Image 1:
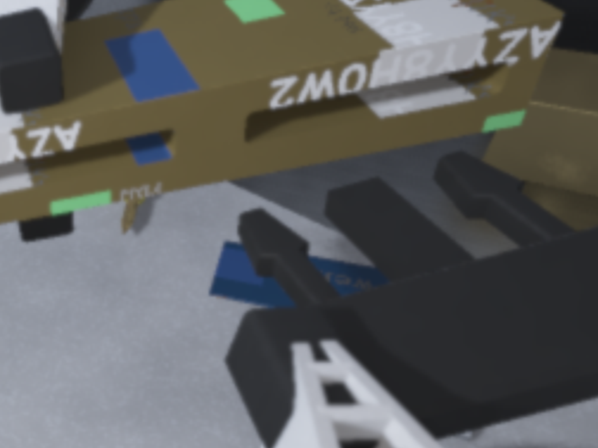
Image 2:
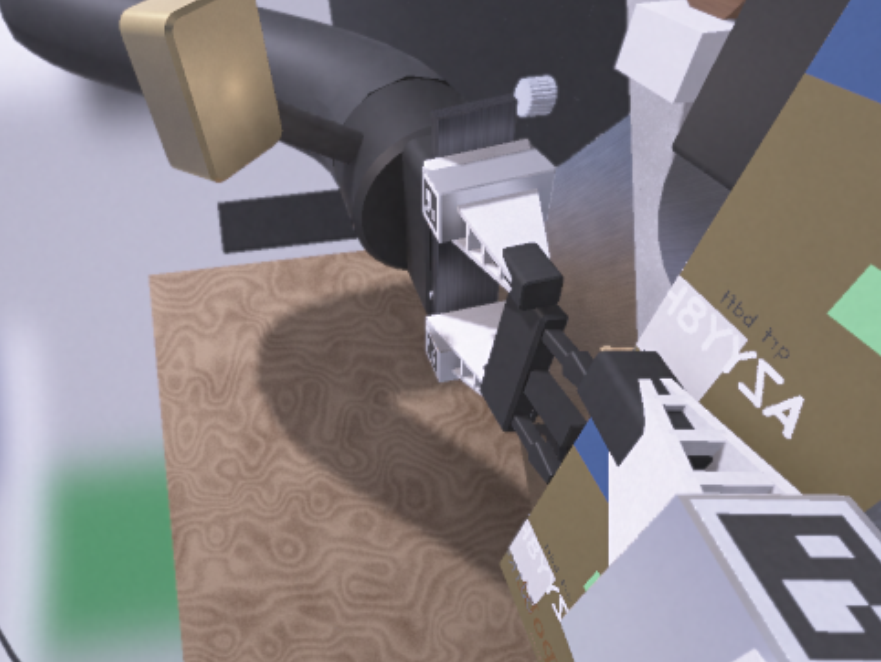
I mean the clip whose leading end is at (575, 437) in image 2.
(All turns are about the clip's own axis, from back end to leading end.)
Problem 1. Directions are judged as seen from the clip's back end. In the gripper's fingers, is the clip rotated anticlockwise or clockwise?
anticlockwise
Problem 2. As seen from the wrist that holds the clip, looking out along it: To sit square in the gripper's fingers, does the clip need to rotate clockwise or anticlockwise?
clockwise
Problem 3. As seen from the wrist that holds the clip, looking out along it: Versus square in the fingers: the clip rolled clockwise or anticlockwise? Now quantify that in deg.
13 degrees anticlockwise
